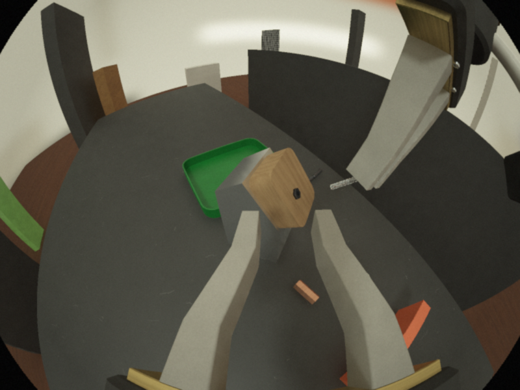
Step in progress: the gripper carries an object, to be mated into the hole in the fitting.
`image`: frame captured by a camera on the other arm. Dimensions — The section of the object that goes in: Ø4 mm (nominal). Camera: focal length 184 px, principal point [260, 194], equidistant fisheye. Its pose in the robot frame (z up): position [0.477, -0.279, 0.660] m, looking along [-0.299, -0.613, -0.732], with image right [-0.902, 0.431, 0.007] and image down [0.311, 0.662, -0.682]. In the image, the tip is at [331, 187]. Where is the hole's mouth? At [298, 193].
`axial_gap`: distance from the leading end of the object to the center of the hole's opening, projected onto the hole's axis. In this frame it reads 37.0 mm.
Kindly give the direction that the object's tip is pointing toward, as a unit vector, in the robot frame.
[0.35, -0.57, -0.74]
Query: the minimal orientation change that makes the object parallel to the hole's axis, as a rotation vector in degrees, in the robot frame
[-7, -10, 4]
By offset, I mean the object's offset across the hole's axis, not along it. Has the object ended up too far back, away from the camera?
No
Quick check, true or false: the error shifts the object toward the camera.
True
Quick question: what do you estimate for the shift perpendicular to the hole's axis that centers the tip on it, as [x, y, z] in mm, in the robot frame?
[-11.3, -3.3, -6.5]
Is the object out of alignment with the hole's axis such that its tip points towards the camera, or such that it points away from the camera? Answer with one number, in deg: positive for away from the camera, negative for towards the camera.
12
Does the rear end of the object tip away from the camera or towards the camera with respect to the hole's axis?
towards
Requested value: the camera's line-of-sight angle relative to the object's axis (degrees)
60°
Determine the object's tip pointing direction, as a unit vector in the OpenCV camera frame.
[-0.57, 0.24, 0.79]
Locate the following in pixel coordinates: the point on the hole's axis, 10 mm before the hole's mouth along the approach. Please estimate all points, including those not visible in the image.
[307, 191]
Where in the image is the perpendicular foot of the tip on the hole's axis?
[336, 186]
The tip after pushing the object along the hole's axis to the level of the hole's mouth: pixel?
[290, 194]
